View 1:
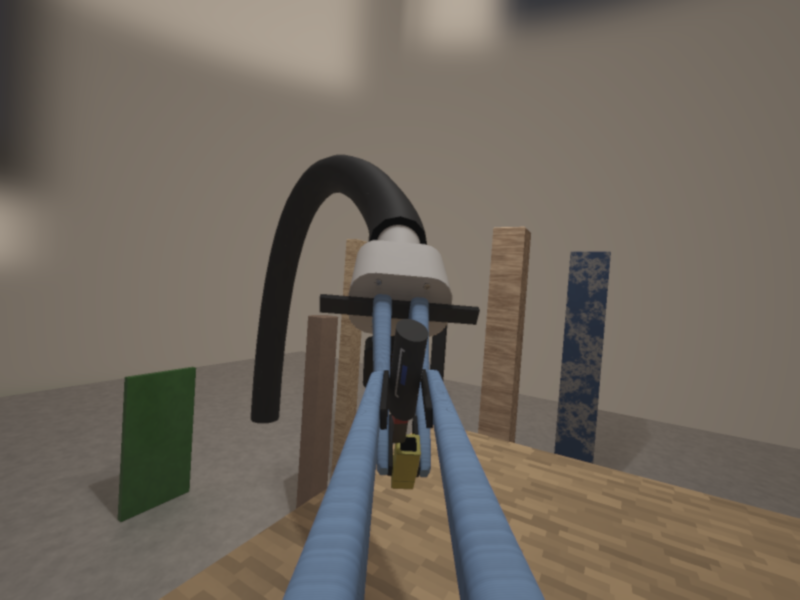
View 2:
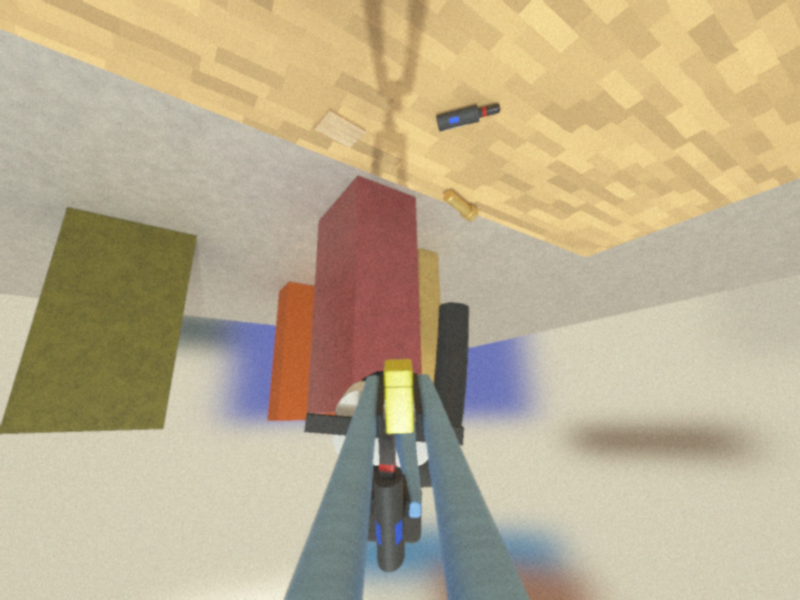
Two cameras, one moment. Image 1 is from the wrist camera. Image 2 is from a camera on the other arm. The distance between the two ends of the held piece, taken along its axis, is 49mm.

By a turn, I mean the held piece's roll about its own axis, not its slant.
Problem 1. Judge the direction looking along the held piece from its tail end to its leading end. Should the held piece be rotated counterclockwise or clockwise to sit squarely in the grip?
Clockwise
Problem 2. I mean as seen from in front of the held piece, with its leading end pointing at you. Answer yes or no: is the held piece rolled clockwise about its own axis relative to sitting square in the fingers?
Yes
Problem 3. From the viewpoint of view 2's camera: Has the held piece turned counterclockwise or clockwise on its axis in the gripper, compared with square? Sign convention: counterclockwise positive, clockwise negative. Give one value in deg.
-12.4
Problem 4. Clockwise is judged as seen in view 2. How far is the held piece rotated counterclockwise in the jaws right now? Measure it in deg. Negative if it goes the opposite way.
-12.4
